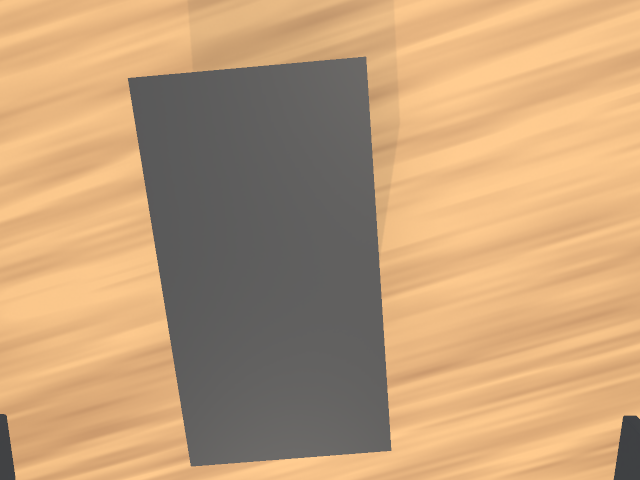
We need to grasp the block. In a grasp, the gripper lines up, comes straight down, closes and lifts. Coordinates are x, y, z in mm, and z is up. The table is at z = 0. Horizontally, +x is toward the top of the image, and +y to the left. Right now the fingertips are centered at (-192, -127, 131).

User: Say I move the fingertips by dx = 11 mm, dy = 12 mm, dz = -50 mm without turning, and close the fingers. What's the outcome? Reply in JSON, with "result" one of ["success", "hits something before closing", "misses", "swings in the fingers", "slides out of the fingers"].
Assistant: {"result": "misses"}
